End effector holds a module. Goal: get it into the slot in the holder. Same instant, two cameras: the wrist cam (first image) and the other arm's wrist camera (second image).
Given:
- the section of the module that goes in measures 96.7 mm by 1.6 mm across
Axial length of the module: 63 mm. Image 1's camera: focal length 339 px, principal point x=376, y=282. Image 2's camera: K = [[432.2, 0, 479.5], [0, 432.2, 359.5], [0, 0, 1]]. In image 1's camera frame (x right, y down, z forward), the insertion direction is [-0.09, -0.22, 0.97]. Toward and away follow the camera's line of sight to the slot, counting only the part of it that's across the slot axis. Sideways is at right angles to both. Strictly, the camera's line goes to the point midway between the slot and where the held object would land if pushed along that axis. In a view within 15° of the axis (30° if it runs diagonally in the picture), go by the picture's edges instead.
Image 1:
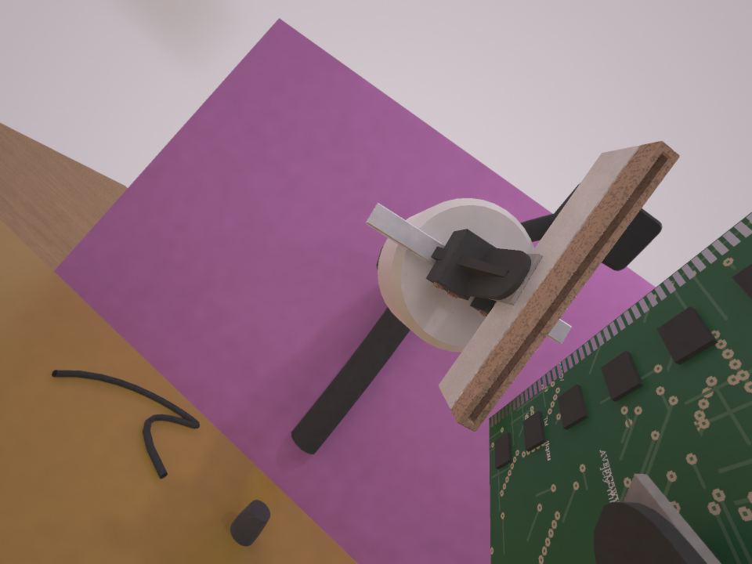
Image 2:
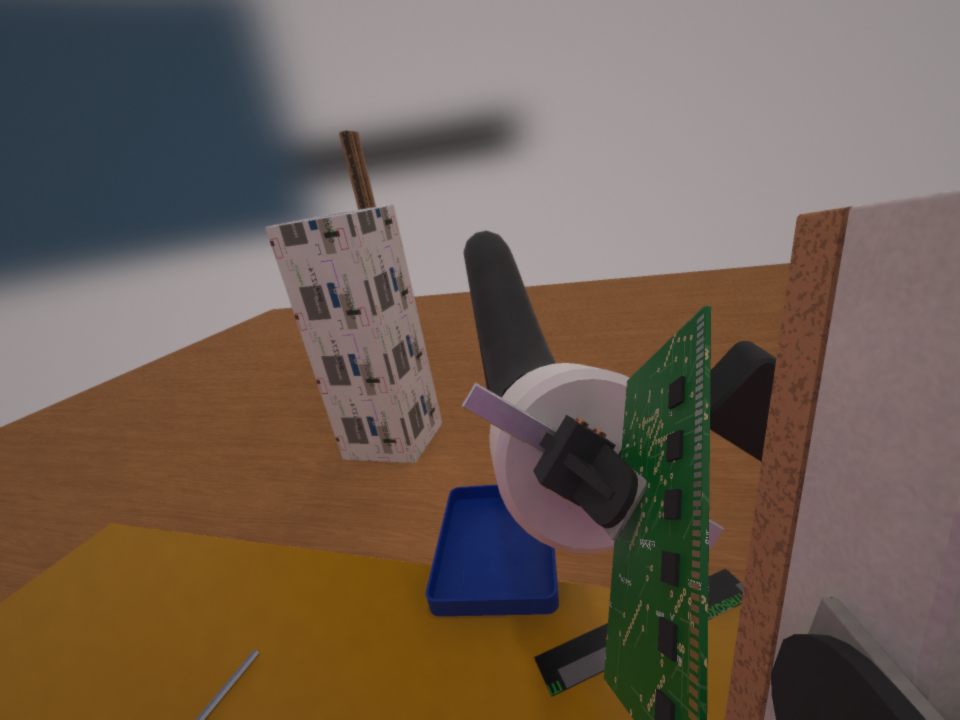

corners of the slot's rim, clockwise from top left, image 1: x=659, y=157, x=666, y=163, x=476, y=420, x=470, y=416
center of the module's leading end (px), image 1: x=602, y=332
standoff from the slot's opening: 25.0 mm
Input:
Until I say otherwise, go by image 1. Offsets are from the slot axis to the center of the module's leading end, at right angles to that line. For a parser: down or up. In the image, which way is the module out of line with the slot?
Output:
down
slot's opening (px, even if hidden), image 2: x=769, y=580
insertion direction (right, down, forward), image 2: [0.03, 0.21, -0.98]
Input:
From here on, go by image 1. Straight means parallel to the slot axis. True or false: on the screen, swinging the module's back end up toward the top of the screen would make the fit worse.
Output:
False
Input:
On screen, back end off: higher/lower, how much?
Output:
Lower, 32°
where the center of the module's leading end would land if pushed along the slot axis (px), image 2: x=795, y=604
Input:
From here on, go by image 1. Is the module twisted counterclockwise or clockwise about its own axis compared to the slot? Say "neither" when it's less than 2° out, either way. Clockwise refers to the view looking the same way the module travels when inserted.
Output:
counterclockwise
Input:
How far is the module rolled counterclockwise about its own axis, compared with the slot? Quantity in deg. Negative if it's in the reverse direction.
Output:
11
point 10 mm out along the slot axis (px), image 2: x=728, y=538
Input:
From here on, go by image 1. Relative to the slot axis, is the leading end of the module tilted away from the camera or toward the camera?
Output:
away
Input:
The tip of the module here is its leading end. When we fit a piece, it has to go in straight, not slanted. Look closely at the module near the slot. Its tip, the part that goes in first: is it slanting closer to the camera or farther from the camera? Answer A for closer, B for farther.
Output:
B
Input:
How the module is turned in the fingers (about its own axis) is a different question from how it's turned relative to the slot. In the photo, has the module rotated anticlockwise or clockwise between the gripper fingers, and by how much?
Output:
It has rotated 17° clockwise between the fingers.
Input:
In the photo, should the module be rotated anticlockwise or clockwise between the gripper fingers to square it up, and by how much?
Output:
It should be rotated 17° anticlockwise between the fingers.
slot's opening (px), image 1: x=561, y=298
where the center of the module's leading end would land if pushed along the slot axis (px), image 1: x=541, y=302
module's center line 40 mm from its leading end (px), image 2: x=640, y=513
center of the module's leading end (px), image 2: x=705, y=512
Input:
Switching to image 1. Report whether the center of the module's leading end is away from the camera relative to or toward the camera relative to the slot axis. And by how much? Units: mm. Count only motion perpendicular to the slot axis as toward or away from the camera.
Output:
toward, 5.2 mm
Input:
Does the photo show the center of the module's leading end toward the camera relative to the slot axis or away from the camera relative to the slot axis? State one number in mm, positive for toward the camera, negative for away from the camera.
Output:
5.2
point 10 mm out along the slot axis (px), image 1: x=584, y=307
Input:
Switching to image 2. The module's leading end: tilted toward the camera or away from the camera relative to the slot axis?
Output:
toward
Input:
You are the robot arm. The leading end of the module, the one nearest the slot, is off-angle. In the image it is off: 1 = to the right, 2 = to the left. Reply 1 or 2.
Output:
1
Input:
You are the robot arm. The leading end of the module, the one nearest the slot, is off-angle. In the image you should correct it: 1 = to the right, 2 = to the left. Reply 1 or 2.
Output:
2
